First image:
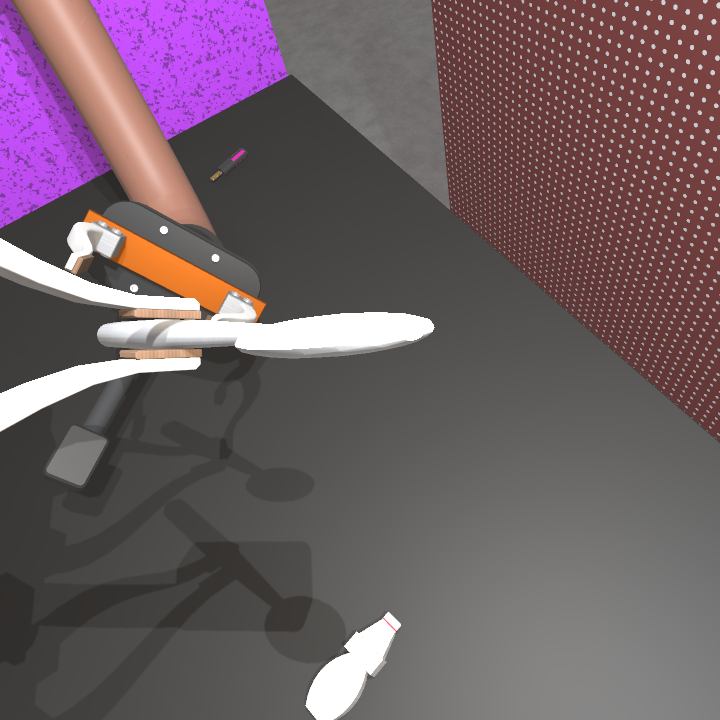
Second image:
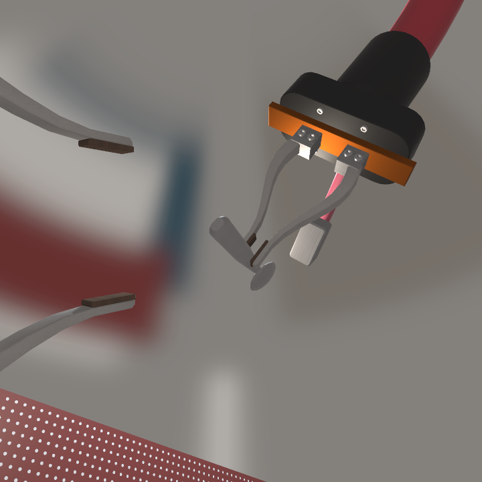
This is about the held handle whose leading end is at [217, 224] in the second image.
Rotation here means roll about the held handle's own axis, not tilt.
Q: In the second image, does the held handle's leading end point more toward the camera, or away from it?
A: toward

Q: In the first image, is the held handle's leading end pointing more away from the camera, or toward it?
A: away

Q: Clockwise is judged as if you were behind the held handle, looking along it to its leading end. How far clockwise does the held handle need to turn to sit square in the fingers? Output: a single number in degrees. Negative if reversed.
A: 10

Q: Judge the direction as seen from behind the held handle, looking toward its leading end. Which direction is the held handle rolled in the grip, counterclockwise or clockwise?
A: counterclockwise

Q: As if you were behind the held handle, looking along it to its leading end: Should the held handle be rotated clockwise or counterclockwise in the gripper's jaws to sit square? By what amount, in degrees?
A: clockwise, 10°

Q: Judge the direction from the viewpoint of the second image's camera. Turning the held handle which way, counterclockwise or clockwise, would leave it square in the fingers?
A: counterclockwise
